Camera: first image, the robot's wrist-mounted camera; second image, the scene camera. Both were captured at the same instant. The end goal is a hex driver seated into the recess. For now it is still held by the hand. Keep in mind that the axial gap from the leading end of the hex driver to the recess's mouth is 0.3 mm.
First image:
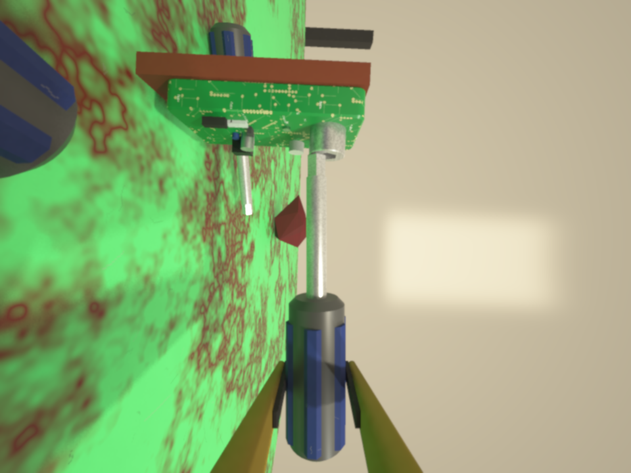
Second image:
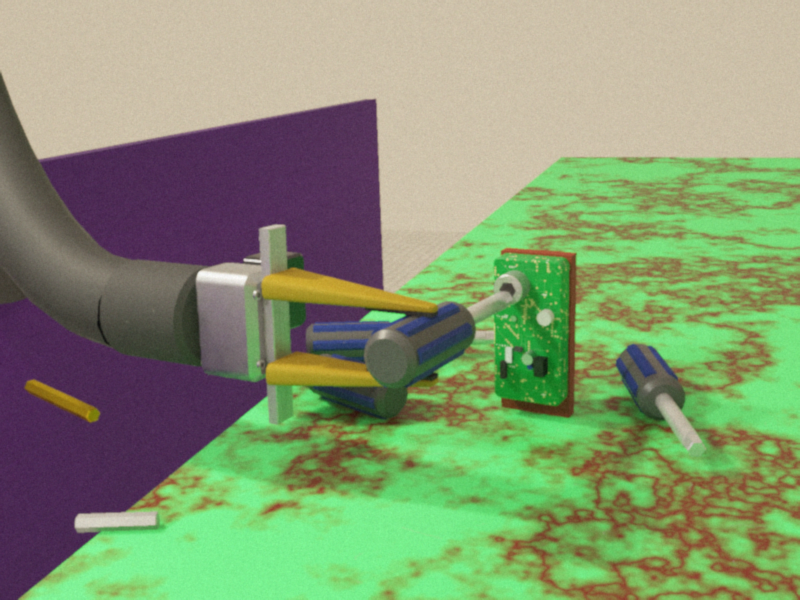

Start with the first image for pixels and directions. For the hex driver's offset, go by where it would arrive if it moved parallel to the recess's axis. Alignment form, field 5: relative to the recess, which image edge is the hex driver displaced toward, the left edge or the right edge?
Left edge

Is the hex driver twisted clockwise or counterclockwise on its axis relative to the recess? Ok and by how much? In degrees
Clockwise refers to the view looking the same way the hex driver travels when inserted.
0 degrees

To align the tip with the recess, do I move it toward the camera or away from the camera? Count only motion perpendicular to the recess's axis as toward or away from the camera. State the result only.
Away

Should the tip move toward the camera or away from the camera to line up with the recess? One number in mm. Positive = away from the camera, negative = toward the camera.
1
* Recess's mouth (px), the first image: (326, 156)
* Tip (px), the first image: (316, 155)
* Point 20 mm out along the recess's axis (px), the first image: (324, 200)
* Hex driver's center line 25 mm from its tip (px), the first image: (316, 210)
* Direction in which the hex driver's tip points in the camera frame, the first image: [0.00, -1.00, 0.00]
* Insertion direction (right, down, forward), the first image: [0.04, -1.00, 0.00]
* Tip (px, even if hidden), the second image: (505, 298)
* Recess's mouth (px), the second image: (507, 290)
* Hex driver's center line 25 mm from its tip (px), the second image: (486, 308)
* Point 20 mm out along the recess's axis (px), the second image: (492, 299)
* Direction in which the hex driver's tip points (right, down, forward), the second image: [0.48, -0.20, 0.86]
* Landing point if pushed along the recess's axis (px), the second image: (505, 298)
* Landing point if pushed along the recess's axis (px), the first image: (316, 155)
